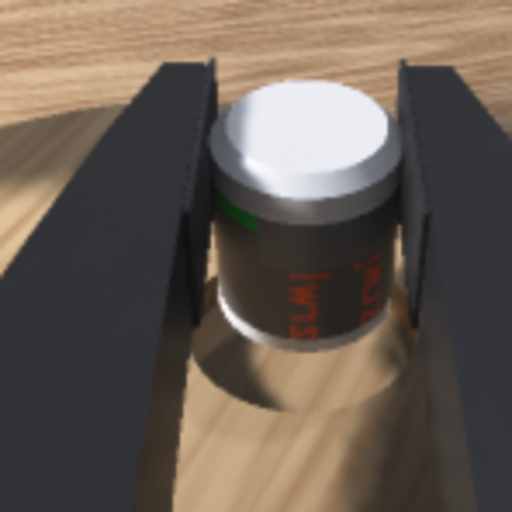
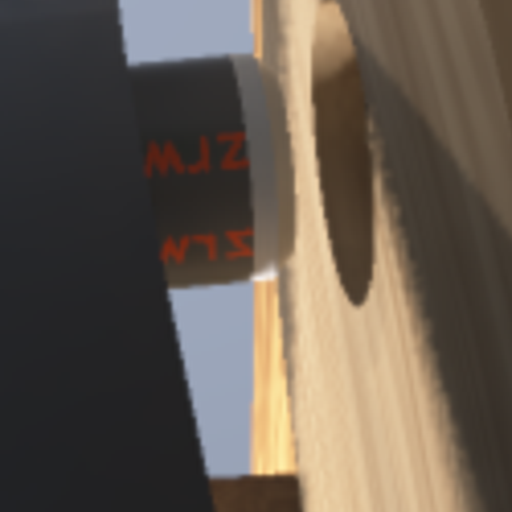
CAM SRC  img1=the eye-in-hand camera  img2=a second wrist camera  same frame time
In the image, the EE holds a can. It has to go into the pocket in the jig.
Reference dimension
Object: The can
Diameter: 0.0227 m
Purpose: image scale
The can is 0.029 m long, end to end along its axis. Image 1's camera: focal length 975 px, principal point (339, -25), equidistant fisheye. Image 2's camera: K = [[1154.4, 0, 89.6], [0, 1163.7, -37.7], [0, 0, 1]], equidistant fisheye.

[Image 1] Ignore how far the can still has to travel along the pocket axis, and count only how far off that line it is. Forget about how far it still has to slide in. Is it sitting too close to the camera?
Yes
